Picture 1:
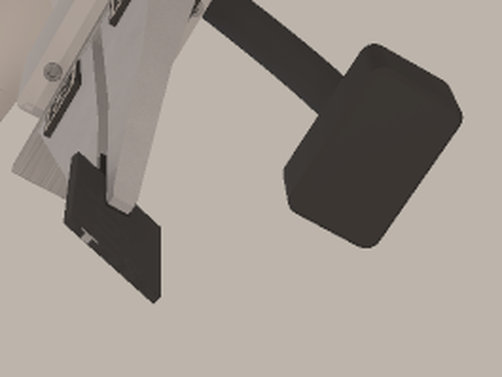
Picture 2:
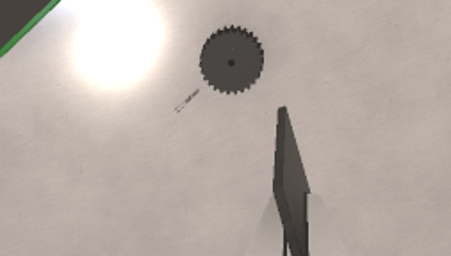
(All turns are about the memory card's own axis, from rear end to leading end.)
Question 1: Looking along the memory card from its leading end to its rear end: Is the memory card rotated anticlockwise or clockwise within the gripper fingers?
clockwise

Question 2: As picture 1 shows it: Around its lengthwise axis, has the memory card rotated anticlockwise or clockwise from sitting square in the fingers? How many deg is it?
15.9° clockwise

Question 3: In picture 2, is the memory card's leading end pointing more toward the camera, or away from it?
away

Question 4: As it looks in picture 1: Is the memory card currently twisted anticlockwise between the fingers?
no
